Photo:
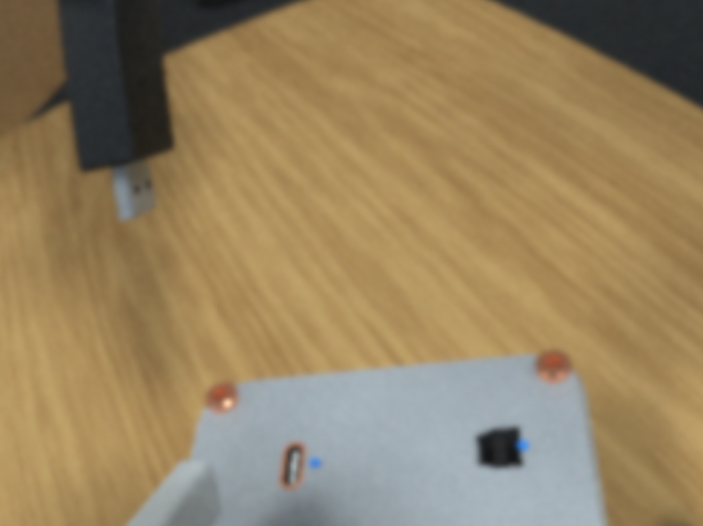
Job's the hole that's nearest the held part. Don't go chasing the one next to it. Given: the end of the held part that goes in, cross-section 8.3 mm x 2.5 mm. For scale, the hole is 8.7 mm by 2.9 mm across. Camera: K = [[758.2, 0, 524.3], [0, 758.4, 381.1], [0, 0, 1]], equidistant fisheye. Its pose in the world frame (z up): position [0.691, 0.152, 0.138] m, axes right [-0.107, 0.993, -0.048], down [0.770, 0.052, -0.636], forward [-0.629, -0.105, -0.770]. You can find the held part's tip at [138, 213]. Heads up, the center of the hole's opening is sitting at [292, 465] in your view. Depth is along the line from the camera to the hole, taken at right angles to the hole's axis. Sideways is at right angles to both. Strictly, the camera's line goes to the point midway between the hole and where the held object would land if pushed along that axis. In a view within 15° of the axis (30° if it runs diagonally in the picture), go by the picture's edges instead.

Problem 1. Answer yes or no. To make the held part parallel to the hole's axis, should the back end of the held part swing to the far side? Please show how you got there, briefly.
If it were straight, the held part would be seen about 60° from end-on
It's seen about 84° from end-on
Its back end leans 84 - 60 = 24° to the far side, so its bottom points to the near side
Final answer: No
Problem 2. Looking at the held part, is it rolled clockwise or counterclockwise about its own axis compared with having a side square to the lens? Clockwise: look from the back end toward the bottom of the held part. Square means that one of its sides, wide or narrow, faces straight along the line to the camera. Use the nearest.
Clockwise
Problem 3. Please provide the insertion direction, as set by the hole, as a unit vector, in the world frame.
[0.00, 0.00, -1.00]
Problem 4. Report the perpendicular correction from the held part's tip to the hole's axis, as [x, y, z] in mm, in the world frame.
[-0.2, 5.3, 0.0]
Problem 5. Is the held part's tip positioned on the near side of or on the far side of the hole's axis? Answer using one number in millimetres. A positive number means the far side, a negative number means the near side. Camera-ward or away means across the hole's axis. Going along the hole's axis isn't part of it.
3.3
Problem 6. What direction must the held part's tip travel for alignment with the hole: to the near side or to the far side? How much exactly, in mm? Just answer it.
3.3 mm to the near side
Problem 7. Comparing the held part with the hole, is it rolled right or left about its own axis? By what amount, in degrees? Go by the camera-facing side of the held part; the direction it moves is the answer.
0°
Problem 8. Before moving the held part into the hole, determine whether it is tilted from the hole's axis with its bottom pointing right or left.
Left
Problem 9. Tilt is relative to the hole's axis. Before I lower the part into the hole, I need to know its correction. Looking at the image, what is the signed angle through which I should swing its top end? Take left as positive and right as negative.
14°
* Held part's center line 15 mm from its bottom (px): [120, 99]
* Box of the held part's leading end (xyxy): [120, 207, 156, 220]
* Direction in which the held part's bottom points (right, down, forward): [0.07, 0.91, 0.40]
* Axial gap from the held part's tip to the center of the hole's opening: 57.0 mm
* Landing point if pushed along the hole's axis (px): [265, 463]
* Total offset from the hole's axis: 5.3 mm
